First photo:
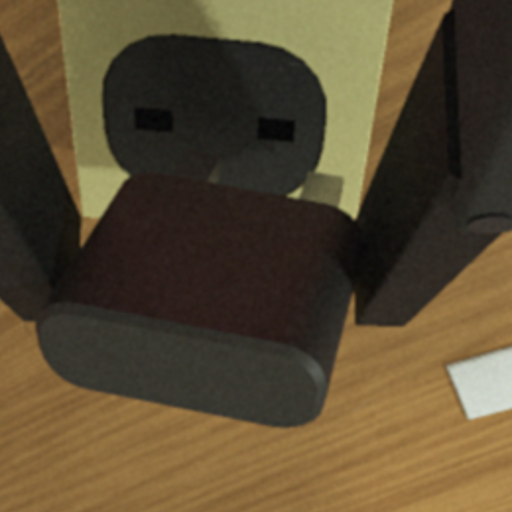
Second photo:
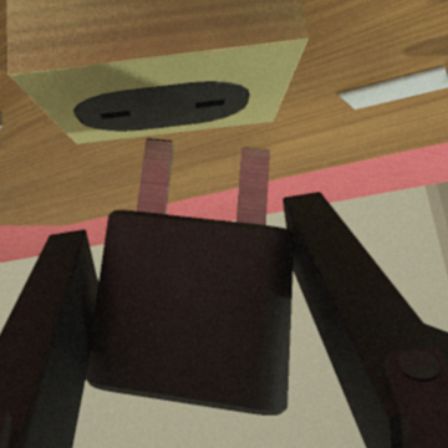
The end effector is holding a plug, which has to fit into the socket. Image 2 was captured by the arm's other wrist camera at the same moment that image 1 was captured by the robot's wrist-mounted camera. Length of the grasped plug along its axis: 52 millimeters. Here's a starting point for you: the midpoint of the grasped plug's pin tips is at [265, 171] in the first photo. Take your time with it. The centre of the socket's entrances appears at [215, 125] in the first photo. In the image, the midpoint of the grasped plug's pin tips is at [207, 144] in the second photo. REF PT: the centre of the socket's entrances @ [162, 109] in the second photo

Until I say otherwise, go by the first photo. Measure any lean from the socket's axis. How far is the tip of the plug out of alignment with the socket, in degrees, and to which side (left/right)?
12.2 degrees, right
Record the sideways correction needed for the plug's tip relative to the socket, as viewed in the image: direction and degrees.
Left, 12.2°
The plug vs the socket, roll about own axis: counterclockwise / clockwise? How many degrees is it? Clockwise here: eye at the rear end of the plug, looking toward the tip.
1.2 deg counterclockwise
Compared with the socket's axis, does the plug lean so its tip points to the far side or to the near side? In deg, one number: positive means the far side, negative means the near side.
-0.1
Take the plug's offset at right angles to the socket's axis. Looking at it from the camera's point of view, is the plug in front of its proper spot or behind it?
behind
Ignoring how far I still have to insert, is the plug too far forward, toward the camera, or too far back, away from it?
It's too far back.
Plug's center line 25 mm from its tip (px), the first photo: [228, 254]
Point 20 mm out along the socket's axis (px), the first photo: [208, 188]
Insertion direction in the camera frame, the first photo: [-0.02, -0.74, 0.68]
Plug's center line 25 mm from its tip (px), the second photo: [196, 257]
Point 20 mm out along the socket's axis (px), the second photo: [171, 195]
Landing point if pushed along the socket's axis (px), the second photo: [202, 108]
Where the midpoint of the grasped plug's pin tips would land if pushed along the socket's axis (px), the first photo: [265, 144]
